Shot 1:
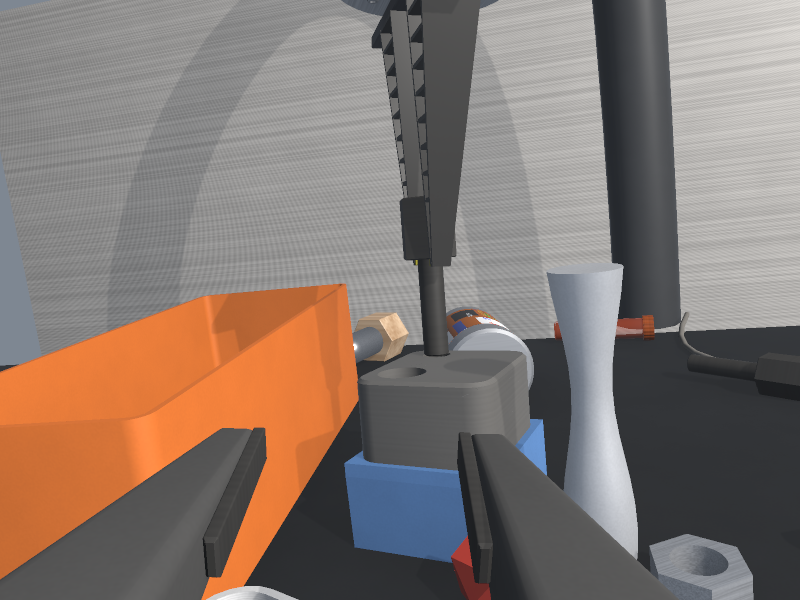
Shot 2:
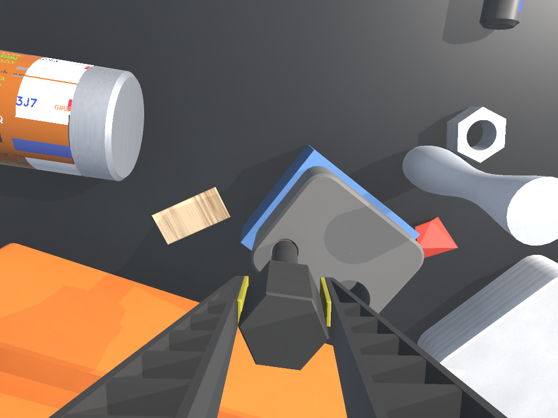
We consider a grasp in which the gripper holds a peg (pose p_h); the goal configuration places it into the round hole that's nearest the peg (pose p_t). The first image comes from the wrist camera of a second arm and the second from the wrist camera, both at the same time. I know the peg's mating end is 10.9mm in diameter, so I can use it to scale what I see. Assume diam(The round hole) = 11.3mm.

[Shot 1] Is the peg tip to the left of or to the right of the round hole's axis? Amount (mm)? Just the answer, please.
0.0 mm
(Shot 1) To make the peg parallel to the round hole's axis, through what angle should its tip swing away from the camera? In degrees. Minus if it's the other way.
0
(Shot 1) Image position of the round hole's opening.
[436, 354]
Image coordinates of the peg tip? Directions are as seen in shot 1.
[436, 354]
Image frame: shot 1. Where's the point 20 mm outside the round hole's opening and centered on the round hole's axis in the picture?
[433, 309]
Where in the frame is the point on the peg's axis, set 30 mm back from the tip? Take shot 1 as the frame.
[431, 286]
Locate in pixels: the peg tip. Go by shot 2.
[284, 252]
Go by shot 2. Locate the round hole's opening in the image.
[284, 252]
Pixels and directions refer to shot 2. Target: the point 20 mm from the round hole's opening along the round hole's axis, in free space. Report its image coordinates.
[284, 268]
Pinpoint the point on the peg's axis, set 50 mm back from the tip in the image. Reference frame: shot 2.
[283, 302]
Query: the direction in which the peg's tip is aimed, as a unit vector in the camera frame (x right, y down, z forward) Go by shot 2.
[0.02, -0.21, 0.98]
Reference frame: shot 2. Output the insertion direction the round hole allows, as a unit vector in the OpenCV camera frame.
[0.02, -0.21, 0.98]
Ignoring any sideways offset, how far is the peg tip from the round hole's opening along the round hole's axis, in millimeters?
0.2 mm
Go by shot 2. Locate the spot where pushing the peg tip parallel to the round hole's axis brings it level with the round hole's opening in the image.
[284, 252]
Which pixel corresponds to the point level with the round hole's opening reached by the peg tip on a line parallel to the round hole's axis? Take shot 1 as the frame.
[436, 354]
